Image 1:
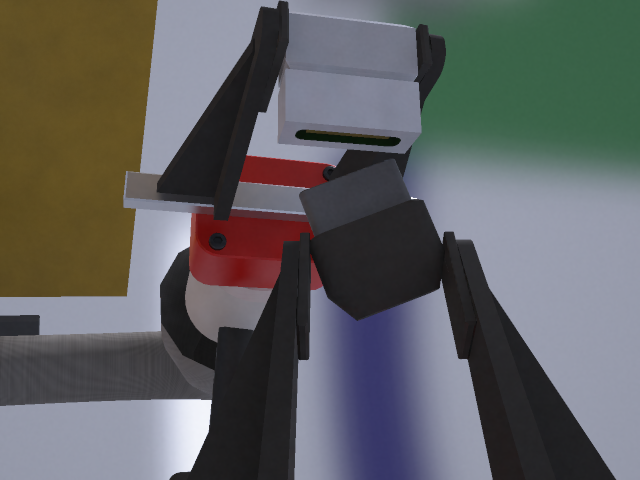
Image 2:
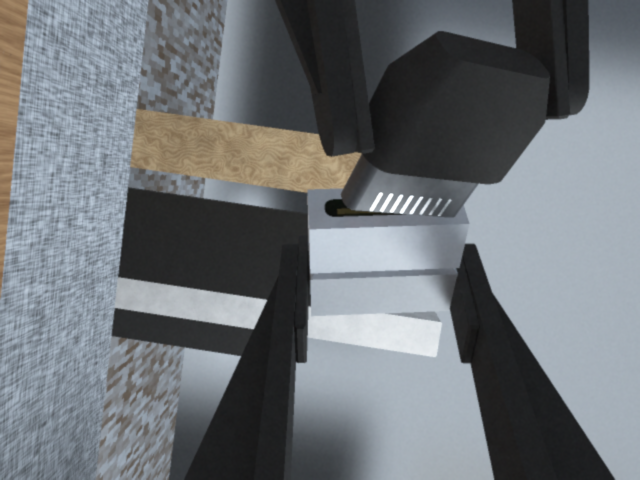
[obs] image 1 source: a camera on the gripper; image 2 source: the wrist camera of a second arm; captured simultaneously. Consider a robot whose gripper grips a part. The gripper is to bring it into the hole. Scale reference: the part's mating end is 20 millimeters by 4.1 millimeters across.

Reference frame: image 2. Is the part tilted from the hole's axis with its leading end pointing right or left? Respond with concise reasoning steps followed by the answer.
Leading end at (399, 205)
20 mm back along its center line: (467, 98)
If it were straight, that would be at (413, 90)
The difference has a component of 54.8 px right
At about 7.82 px/mm, that's 54.8 / 7.82 = 7.0 mm
Its rear end leans asin(7.0 / 20) = 20° that way, so its leading end points left
=> left
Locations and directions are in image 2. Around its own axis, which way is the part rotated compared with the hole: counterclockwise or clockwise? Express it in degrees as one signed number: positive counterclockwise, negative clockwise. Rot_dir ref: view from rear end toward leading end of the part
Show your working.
Across its leading end, its midline runs from (341, 200) to (453, 209)
Matched to the hole, that would run from (338, 189) to (457, 220)
So it's rolled about 13° counterclockwise
=> 13
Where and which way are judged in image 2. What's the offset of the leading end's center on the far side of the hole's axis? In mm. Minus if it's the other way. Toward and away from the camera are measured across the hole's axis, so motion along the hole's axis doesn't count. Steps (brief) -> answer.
Image 2: leading end at (399, 205), hole at (386, 206)
Image 1: leading end at (346, 177), hole at (348, 138)
Let g be the gap along the axis, d the offset away from image 2's camera, and s the offset to the right in image 2
s ≈ 2.1 mm
In image 2 it looks 0.3 mm out along the axis: 0.74 g + 0.67 d - 0.01 s = 0.3
In image 1 it looks 7.5 mm out along the axis: 0.9 g - 0.38 d + 0.19 s = 7.5
Solving: g = 5.5 mm, d = -5.6 mm
=> -5.6
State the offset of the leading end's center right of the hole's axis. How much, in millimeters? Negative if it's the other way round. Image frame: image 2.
2.1
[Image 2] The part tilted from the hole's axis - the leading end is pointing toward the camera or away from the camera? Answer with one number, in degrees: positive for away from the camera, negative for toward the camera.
-4
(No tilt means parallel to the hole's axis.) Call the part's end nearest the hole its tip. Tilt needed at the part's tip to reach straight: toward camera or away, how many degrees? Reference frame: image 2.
Away, 4°
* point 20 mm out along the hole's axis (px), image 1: (350, 240)
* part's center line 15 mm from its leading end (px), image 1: (375, 247)
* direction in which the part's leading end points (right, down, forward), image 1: [-0.36, -0.92, 0.18]
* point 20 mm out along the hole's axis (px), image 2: (396, 101)
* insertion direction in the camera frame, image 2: [0.00, 0.70, 0.71]
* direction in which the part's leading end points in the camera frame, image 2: [-0.36, 0.66, 0.66]
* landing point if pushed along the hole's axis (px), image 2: (396, 231)
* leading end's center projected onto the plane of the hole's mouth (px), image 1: (345, 151)
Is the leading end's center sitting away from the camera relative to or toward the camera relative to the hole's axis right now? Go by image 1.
away
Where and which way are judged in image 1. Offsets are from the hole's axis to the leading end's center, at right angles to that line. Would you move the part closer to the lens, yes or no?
Yes
